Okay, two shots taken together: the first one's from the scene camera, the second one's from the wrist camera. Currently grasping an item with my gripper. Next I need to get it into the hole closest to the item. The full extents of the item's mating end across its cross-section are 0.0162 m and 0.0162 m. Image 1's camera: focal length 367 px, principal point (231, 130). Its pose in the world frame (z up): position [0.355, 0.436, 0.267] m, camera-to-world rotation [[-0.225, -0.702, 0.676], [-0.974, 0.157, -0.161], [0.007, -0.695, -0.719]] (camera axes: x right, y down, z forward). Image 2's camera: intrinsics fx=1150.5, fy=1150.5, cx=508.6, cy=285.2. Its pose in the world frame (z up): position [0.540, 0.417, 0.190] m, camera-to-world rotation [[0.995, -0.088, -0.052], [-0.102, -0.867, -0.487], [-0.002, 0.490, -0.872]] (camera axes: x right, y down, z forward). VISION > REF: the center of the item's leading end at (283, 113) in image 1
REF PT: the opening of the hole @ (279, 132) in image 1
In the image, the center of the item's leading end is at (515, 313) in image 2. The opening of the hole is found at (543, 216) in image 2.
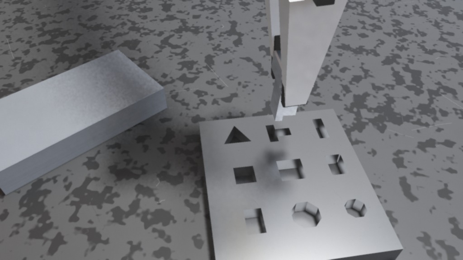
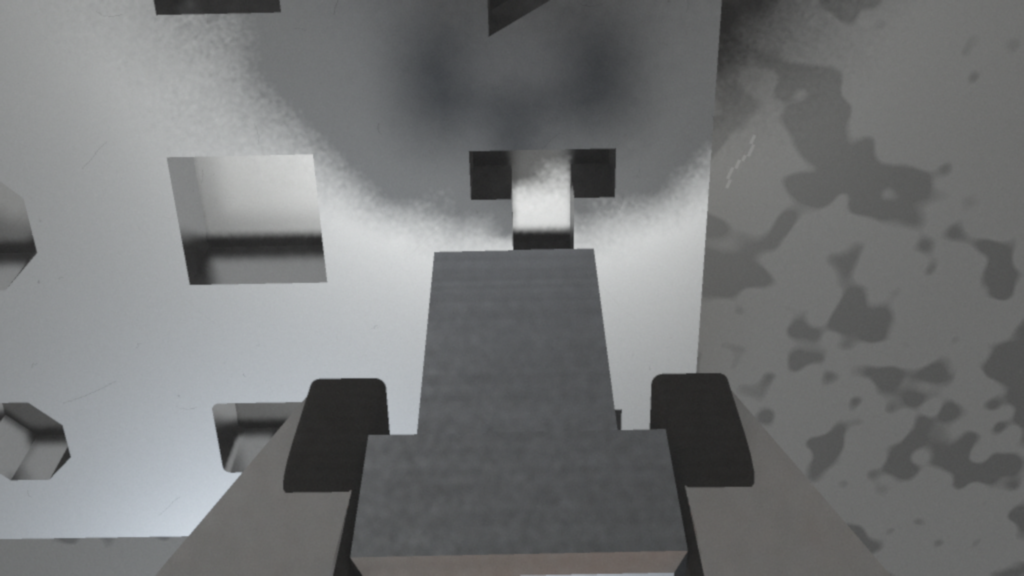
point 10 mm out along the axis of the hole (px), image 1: (280, 123)
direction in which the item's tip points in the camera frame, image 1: [-0.07, 0.70, 0.71]
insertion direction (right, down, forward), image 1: [-0.01, 0.69, 0.72]
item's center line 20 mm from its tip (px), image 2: (517, 436)
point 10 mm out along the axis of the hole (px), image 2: (545, 253)
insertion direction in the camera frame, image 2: [0.00, -0.49, 0.87]
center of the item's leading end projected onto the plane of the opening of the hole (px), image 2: (515, 215)
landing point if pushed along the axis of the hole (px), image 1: (279, 135)
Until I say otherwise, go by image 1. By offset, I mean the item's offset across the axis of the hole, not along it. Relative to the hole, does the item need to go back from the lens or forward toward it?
Back from the lens, 3.3 mm.
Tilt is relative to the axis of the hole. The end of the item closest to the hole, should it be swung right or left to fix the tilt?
It should be swung right.
